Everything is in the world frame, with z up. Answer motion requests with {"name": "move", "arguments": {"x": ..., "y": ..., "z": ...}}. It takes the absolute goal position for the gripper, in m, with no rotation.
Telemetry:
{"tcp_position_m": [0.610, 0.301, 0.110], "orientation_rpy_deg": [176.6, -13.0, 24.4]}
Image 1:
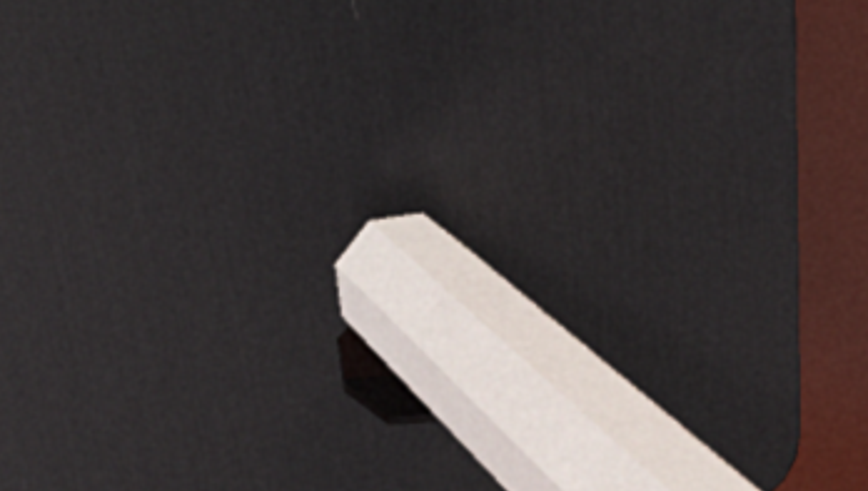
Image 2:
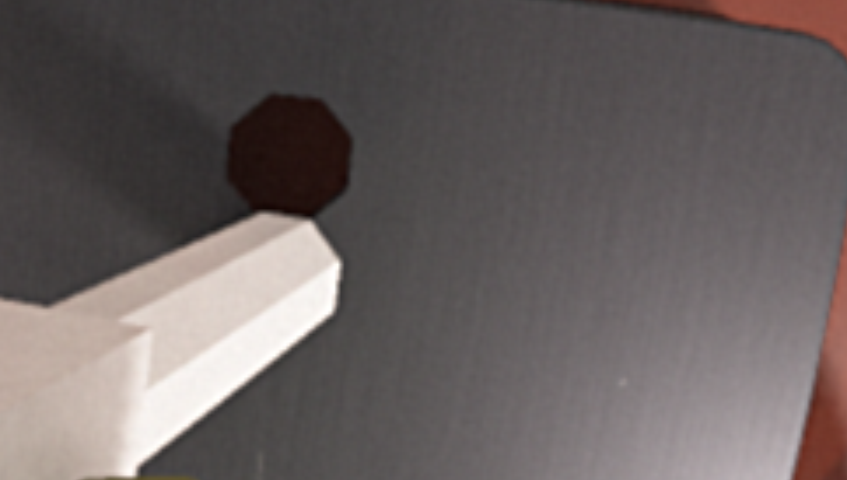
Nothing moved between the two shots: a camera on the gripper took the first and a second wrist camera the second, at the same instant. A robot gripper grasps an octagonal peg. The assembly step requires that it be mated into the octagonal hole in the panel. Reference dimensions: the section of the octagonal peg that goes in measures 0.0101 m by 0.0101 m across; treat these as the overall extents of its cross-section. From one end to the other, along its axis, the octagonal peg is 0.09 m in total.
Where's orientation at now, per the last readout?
[176.6, -13.0, 24.4]
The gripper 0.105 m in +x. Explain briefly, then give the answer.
Now at [0.610, 0.301, 0.110]
Move by [0.105, 0.000, 0.000]
x: 0.610 + 0.105 = 0.715
y: 0.301 + 0.000 = 0.301
z: 0.110 + 0.000 = 0.110
Answer: {"name": "move", "arguments": {"x": 0.715, "y": 0.301, "z": 0.110}}
